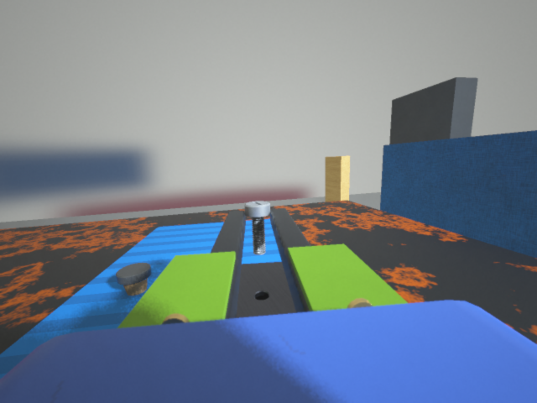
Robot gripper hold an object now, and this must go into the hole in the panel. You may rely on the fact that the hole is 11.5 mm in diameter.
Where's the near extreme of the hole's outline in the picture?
(262, 299)
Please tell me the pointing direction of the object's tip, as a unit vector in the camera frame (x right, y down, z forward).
[0.04, 0.98, 0.18]
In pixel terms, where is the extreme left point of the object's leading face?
(253, 252)
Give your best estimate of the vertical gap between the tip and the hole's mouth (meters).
0.0365 m
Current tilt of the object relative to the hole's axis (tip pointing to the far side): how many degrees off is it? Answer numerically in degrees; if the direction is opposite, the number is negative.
0
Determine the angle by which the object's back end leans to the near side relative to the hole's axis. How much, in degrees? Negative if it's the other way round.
0
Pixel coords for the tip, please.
(259, 252)
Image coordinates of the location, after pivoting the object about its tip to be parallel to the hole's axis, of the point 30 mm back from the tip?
(257, 214)
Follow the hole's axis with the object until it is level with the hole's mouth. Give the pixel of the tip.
(261, 295)
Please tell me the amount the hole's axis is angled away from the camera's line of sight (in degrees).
57 deg
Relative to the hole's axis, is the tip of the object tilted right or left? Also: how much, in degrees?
0 deg
